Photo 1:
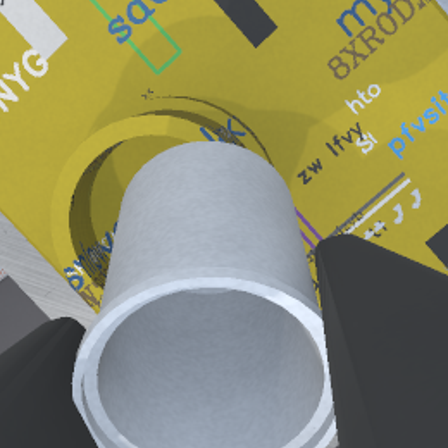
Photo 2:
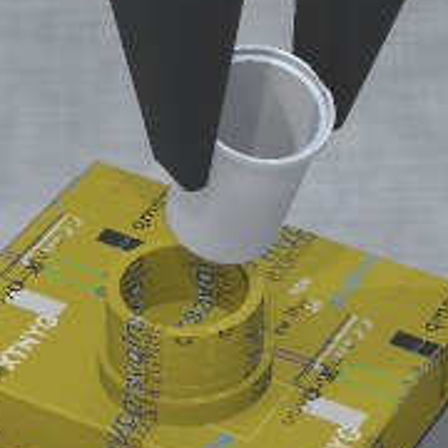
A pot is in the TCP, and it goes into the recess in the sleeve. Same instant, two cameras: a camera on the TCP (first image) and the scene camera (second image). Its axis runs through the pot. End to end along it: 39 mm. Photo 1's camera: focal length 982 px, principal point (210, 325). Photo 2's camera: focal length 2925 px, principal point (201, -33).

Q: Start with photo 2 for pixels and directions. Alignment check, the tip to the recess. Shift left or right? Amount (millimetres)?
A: left, 8.2 mm
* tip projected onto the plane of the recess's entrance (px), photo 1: (216, 207)
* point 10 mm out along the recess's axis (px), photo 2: (184, 248)
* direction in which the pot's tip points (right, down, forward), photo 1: [-0.01, -0.57, 0.82]
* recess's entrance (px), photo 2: (184, 285)
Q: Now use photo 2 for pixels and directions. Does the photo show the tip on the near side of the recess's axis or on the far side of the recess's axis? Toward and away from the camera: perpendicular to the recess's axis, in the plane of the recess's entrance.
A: far side
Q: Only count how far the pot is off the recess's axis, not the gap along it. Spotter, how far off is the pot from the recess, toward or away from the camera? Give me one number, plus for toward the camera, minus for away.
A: -5.6 mm
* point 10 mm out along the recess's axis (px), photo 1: (145, 235)
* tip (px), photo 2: (223, 215)
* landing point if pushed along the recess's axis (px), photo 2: (223, 268)
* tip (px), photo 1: (207, 222)
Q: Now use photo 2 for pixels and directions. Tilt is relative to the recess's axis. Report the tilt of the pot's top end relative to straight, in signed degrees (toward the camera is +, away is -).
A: +16.8°
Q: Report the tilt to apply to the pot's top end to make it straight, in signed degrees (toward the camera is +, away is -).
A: -16.8°
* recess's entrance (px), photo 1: (155, 224)
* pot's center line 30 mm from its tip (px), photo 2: (252, 130)
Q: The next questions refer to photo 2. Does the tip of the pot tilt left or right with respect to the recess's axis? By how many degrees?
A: left, 11.5°
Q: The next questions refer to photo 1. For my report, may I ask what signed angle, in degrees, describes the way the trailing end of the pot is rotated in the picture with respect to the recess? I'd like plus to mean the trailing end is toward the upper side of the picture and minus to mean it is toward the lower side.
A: -19.3°
